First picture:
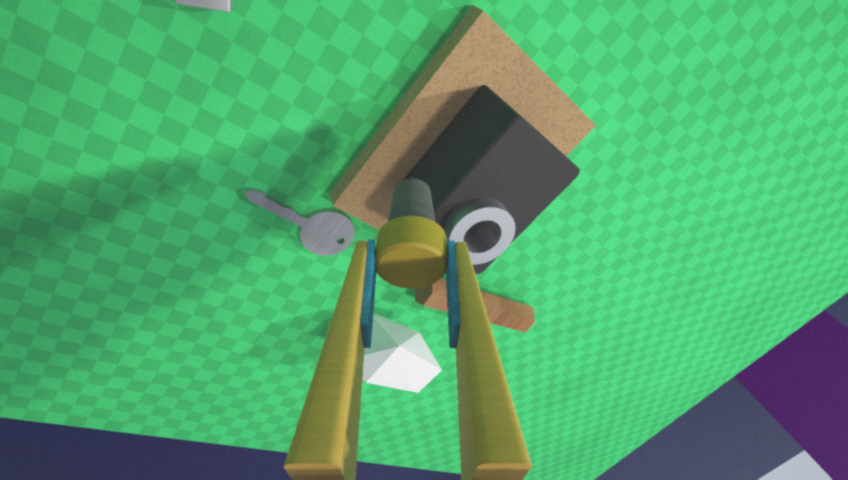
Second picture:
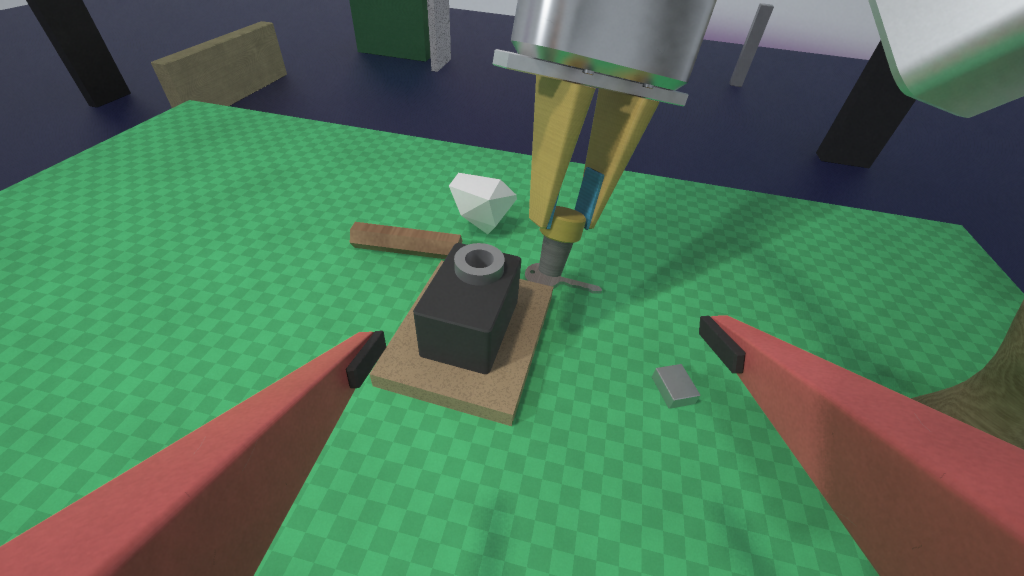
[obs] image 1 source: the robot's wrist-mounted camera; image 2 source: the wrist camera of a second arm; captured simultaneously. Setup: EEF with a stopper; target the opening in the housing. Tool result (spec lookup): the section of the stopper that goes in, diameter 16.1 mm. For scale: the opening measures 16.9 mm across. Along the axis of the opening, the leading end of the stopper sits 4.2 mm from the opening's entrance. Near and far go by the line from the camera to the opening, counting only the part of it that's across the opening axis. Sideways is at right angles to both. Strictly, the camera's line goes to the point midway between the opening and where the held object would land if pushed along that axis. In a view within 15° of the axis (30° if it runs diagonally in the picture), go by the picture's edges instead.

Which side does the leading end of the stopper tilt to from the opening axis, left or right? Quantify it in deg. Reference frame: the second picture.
left, 7.1 degrees

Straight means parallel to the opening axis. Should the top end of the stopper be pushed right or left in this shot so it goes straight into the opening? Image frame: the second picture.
Left.

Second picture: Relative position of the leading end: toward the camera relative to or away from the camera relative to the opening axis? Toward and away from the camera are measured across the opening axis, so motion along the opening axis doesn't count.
toward

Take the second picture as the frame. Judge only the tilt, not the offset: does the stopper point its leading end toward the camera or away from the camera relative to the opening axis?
toward
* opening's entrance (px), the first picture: (482, 237)
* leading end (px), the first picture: (412, 192)
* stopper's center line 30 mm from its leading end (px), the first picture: (411, 257)
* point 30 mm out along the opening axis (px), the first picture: (511, 285)
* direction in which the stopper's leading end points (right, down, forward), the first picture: [-0.01, -0.75, 0.67]
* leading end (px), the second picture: (549, 271)
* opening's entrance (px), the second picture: (479, 258)
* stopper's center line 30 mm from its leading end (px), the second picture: (563, 220)
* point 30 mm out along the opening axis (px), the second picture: (480, 215)
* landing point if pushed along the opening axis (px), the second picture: (549, 277)
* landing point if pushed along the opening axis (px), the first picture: (409, 186)
